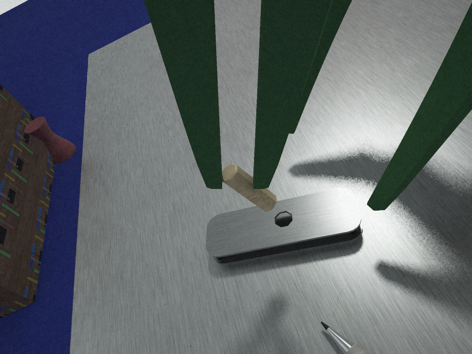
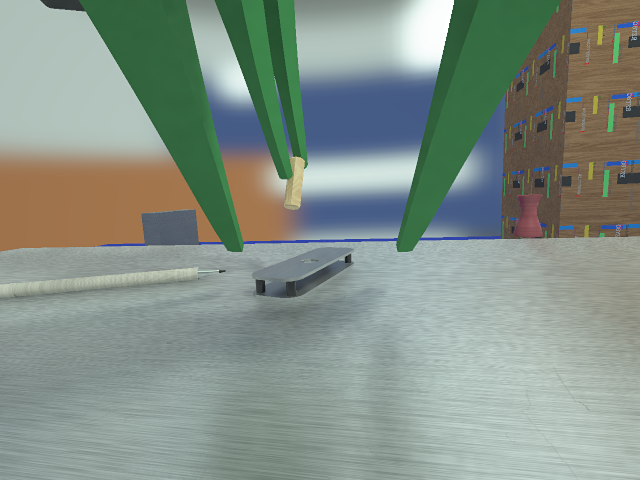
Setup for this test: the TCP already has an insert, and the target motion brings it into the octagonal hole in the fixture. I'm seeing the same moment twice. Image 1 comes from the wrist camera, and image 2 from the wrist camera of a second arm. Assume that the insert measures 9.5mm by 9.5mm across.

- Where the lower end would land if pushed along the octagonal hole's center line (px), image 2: [294, 259]
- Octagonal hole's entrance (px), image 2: [310, 260]
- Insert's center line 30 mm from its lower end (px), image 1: [231, 174]
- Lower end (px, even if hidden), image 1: [269, 203]
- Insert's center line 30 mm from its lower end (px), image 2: [296, 162]
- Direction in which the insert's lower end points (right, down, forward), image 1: [0.63, 0.48, 0.60]
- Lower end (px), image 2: [291, 207]
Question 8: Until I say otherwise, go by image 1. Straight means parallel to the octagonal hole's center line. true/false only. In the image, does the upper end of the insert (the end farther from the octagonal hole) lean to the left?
true
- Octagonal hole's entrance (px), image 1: [283, 218]
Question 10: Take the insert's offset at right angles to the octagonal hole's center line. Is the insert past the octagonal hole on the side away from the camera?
No
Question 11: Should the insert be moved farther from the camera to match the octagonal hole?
Yes
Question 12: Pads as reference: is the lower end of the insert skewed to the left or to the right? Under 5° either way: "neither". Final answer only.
Right
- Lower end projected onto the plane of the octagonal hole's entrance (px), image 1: [285, 235]
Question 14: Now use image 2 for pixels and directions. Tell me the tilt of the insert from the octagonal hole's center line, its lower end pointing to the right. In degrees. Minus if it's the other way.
-9
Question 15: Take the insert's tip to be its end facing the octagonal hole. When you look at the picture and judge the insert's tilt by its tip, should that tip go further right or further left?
The tip should go further right.
